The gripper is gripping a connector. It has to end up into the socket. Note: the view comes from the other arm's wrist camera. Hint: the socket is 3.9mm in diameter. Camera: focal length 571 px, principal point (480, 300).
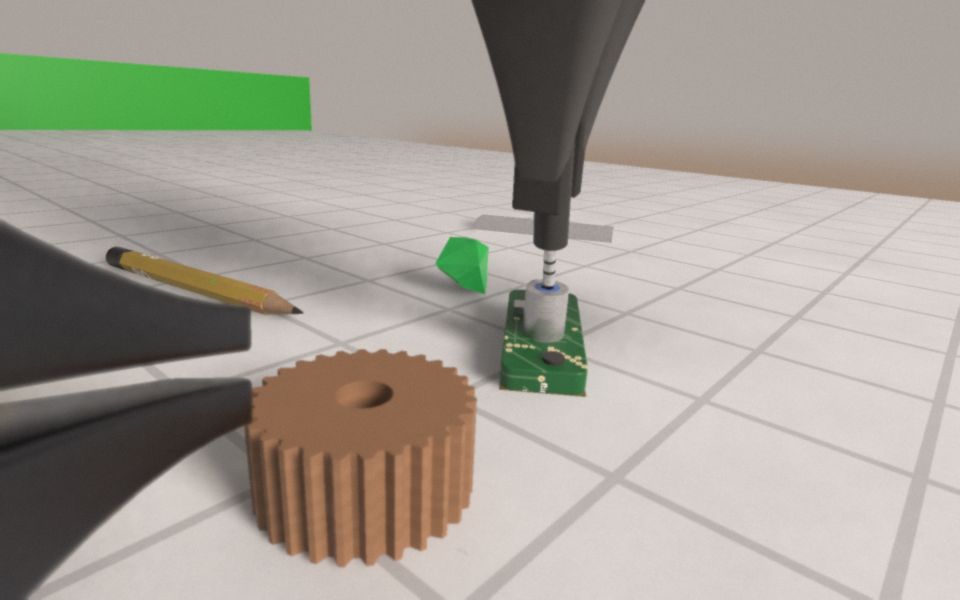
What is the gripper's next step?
Swing the connector's tail end 2 degrees right and 12 degrees farther from the camera, pivoting on its leading end. Move the connector 0.1 cm farther from the camera. Then slide it straight in.
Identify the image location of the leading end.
(548, 284)
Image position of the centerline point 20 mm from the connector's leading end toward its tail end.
(551, 222)
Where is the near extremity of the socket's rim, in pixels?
(547, 289)
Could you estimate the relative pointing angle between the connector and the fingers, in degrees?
12 degrees
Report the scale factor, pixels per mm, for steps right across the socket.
3.4
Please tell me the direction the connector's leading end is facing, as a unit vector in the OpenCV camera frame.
[0.03, 0.81, 0.58]
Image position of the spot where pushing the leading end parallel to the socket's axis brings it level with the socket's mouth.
(548, 288)
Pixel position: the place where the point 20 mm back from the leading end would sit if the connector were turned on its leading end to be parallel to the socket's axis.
(554, 217)
